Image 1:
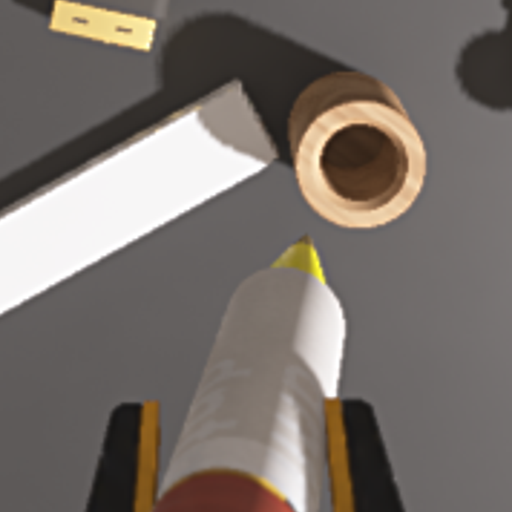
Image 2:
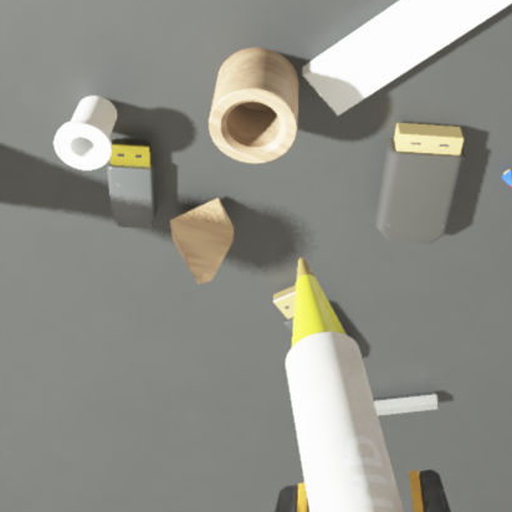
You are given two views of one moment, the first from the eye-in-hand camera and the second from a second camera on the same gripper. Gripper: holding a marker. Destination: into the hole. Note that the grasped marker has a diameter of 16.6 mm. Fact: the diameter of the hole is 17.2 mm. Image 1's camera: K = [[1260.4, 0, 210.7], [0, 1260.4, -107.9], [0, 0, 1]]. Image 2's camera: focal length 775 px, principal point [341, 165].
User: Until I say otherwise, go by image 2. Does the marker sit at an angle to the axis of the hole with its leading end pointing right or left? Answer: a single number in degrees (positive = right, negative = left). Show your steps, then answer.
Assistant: Leading end at [301, 260]
50 mm back along its center line: [336, 419]
If it were straight, that would be at [299, 426]
The difference has a component of 36.3 px right
At about 4.9 px/mm, that's 36.3 / 4.9 = 7.4 mm
Its back end leans asin(7.4 / 50) = 9° that way, so its leading end points left
Answer: -9
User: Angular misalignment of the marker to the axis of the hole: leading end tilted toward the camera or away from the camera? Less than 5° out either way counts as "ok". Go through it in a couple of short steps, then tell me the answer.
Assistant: If it were straight, the marker would be seen about 42° from end-on
It's seen about 41° from end-on
Its back end leans 42 - 41 = 1° toward the camera, so its leading end points away from the camera
Answer: ok
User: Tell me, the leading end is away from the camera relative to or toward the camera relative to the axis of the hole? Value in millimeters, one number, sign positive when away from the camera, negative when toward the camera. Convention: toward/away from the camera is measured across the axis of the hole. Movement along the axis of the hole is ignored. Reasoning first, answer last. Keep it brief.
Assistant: Image 2: leading end at [301, 260], hole at [253, 127]
Image 1: leading end at [306, 239], hole at [360, 164]
Let g be the gap along the axis, d the offset away from image 2's camera, and s the offset to the right in image 2
s ≈ 15.9 mm
In image 2 it looks 32.3 mm out along the axis: 0.54 g + 0.84 d - 0.05 s = 32.3
In image 1 it looks 8.7 mm out along the axis: 0.31 g - 0.81 d - 0.5 s = 8.7
Solving: g = 58.5 mm, d = 1.8 mm
Answer: +1.8
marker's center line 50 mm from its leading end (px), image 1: [271, 377]
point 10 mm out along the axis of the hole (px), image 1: [365, 179]
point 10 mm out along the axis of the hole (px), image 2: [251, 145]
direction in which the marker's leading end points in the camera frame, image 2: [-0.18, -0.55, 0.81]
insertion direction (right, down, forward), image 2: [-0.03, -0.58, 0.82]
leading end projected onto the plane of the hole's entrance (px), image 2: [303, 135]
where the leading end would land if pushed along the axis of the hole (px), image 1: [289, 141]
